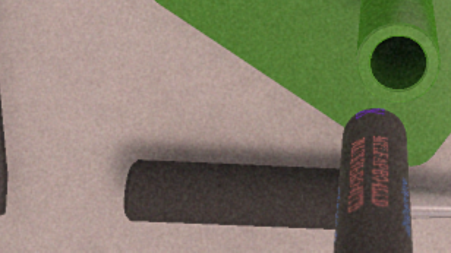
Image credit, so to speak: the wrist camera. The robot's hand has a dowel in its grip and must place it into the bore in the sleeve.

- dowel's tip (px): [374, 138]
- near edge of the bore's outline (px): [398, 36]
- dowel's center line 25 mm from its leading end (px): [373, 234]
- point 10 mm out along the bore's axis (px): [399, 86]
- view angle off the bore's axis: 21°
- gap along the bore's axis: 31.2 mm
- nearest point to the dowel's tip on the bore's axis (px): [400, 145]
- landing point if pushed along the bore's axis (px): [376, 57]
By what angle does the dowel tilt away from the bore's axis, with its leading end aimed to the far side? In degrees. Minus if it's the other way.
-1
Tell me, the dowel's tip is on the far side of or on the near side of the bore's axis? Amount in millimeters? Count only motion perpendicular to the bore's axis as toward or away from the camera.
near side, 1.1 mm
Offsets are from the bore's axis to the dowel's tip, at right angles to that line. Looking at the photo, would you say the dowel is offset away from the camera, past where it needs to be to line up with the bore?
No
